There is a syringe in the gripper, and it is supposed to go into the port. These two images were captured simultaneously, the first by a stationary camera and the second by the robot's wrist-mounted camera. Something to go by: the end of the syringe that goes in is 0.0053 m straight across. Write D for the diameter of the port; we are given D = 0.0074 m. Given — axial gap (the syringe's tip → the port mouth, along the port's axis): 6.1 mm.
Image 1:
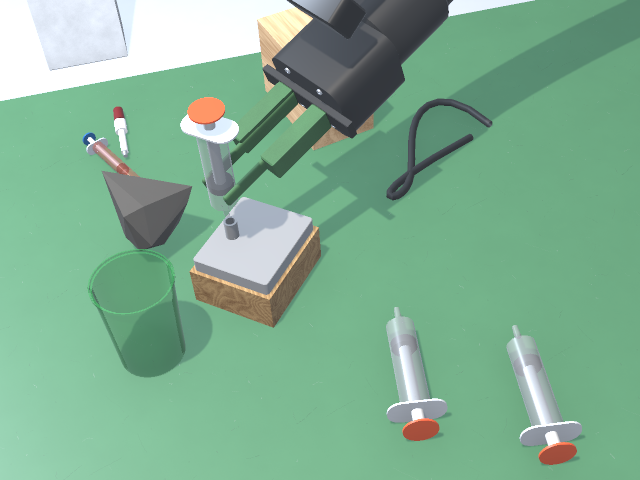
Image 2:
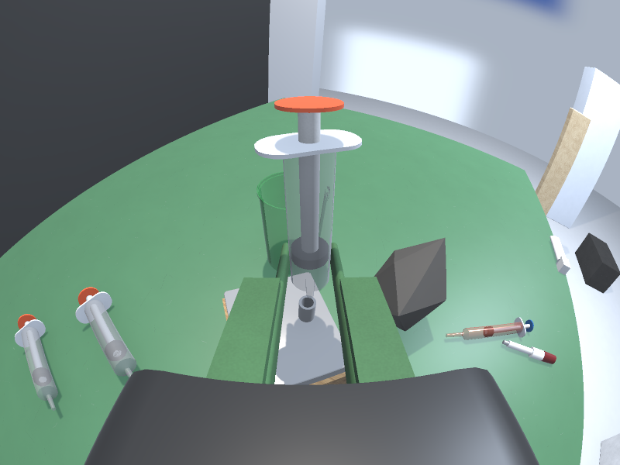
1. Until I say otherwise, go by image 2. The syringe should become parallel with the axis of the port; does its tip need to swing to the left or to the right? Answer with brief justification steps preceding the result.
Tip at (310, 295)
50 mm back along its center line: (309, 227)
If it were straight, that would be at (316, 231)
The difference has a component of 7.3 px to the left
At about 2.21 px/mm, that's 7.3 / 2.21 = 3.3 mm
Its back end leans asin(3.3 / 50) = 4° that way, so its tip points to the right
=> Left

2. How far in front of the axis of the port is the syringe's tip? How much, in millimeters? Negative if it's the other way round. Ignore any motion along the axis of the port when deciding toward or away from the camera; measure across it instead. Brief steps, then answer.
Image 2: tip at (310, 295), port at (307, 302)
Image 1: tip at (227, 215), port at (230, 221)
Let g be the gap along the axis, d the offset away from image 2's camera, and s the offset to the right in image 2
s ≈ 1.1 mm
In image 2 it looks 4.3 mm out along the axis: 0.55 g + 0.83 d - 0.01 s = 4.3
In image 1 it looks 4.8 mm out along the axis: 0.72 g - 0.32 d + 0.62 s = 4.8
Solving: g = 6.2 mm, d = 1.1 mm
=> -1.1

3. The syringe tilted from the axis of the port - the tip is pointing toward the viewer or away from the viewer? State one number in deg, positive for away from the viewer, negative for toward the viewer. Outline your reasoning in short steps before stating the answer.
If it were straight, the syringe would be seen about 35° from end-on
It's seen about 38° from end-on
Its back end leans 38 - 35 = 3° away from the viewer, so its tip points toward the viewer
=> -3
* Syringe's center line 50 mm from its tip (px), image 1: (217, 169)
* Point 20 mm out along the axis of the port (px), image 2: (309, 282)
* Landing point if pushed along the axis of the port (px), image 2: (309, 301)
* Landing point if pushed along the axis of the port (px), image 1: (228, 220)
